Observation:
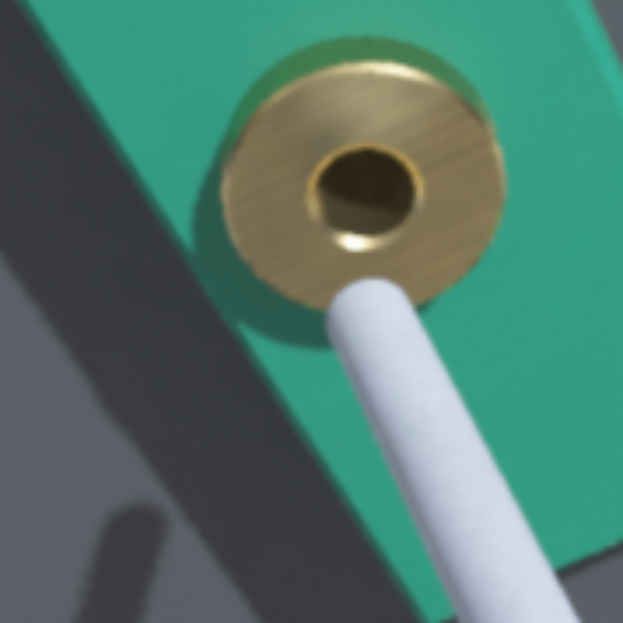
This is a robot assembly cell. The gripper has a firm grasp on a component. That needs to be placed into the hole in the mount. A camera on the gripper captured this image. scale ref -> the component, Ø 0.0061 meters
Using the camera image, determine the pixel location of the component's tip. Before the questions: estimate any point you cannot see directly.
[368, 317]
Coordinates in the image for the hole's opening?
[365, 196]
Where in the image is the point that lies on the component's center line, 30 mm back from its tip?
[490, 565]
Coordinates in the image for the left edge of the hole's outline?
[314, 202]
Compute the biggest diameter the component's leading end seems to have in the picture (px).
86 px
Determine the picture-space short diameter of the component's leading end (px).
72 px
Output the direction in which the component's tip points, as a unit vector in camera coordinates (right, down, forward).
[-0.30, -0.50, 0.81]
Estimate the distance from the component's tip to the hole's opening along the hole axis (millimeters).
12.5 mm
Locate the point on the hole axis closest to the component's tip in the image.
[376, 277]
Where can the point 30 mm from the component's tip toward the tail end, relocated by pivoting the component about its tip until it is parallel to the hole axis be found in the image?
[399, 575]
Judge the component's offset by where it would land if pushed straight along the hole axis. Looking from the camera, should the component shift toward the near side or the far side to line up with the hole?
Near side
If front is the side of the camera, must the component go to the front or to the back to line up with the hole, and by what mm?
To the front, 3.1 mm.
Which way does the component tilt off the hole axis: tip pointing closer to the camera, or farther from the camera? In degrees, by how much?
closer, 1.0°
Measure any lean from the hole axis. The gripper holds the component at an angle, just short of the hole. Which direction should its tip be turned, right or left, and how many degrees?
Right, 10.4 degrees
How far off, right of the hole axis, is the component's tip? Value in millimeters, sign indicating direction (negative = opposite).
-0.9
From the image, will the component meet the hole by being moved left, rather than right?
No
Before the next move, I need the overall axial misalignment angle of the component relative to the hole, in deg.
10.4°
